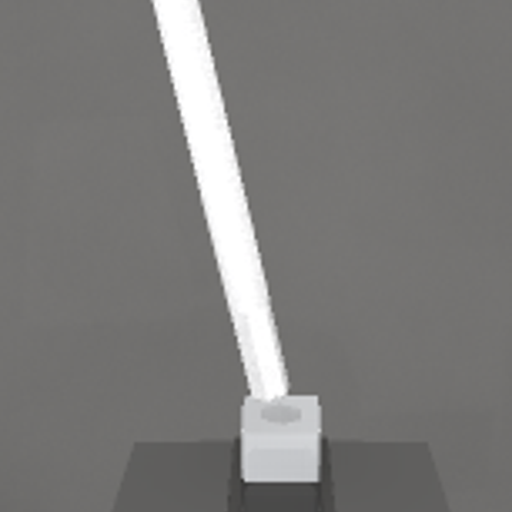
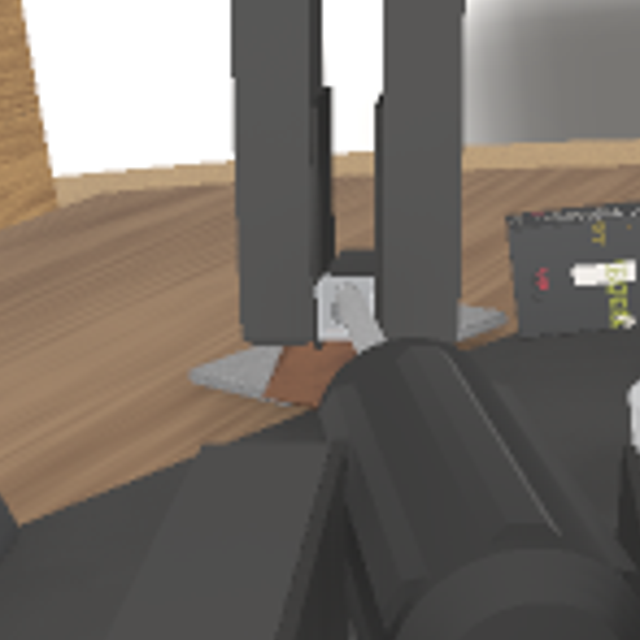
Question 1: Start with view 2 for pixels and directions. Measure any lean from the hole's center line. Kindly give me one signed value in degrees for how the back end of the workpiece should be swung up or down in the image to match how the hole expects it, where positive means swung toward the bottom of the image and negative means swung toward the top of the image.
-5°

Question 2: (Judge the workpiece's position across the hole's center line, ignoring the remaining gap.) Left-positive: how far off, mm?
-1.1 mm

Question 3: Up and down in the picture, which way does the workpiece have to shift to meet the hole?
Down

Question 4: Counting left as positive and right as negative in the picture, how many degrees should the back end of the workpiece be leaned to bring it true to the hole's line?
12°
